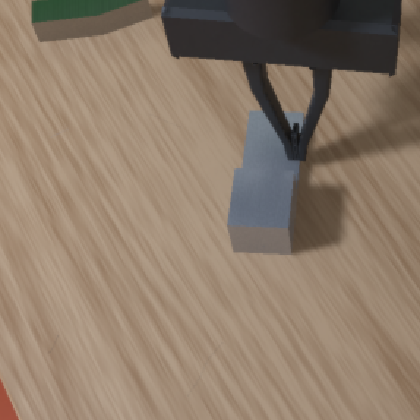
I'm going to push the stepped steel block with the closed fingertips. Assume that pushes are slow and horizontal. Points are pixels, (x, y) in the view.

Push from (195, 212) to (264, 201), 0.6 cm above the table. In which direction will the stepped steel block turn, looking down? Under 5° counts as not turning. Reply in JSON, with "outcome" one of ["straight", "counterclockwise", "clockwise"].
{"outcome": "straight"}

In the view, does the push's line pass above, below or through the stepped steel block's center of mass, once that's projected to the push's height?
Through it

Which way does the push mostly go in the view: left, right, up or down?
right
